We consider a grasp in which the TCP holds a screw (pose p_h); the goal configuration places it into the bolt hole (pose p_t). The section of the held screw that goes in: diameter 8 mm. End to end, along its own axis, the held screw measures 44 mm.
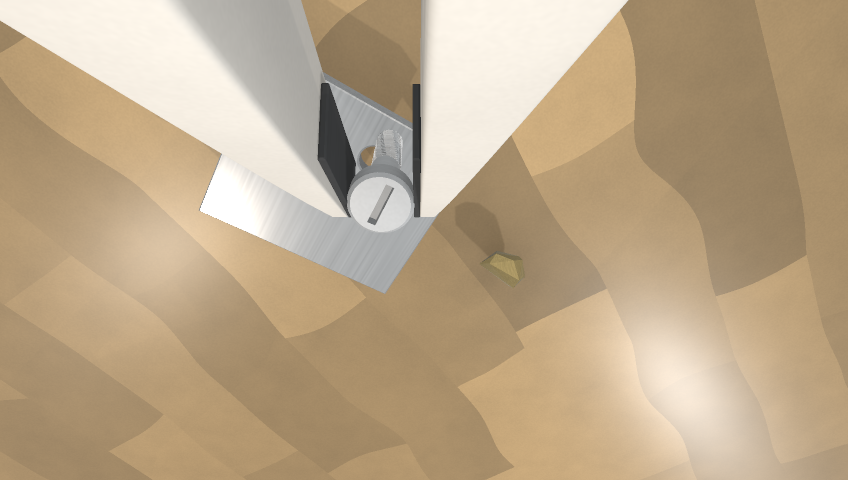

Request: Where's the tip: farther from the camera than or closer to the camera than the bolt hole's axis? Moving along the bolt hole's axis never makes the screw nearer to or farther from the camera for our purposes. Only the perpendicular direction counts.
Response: Closer

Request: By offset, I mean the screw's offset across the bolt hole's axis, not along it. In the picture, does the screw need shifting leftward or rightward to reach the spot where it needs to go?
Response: It needs shifting leftward.

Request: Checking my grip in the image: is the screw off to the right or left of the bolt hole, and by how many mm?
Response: Right, 3.7 mm

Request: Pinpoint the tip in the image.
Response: x=389, y=141

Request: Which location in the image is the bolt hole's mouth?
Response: x=374, y=161

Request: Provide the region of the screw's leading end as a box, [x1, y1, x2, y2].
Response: [377, 129, 402, 153]

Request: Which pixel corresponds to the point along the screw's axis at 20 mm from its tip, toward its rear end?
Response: x=386, y=166

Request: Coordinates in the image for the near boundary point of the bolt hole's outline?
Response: x=376, y=147

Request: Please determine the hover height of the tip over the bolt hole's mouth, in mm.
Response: 3.0

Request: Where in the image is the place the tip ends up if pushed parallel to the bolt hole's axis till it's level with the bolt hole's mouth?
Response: x=390, y=138
